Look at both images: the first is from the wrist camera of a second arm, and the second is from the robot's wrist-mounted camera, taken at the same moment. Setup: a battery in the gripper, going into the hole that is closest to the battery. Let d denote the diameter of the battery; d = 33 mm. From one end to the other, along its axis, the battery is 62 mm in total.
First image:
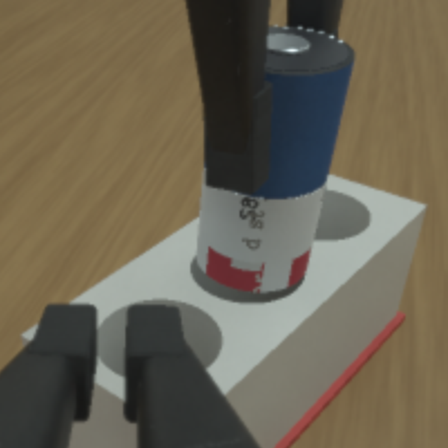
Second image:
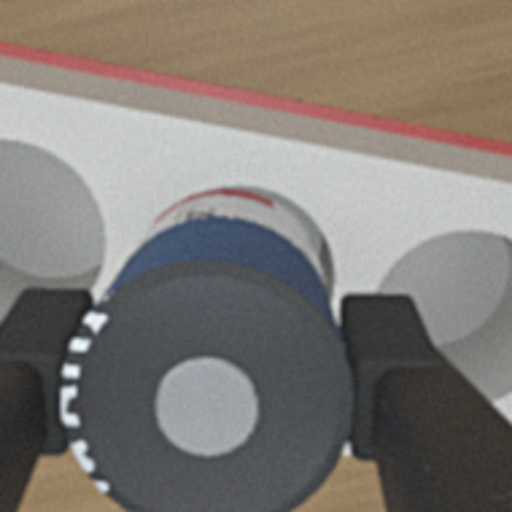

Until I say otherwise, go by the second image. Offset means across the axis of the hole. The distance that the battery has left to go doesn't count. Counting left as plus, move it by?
-2.2 mm
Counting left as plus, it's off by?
2.2 mm
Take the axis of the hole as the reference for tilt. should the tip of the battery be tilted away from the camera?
no
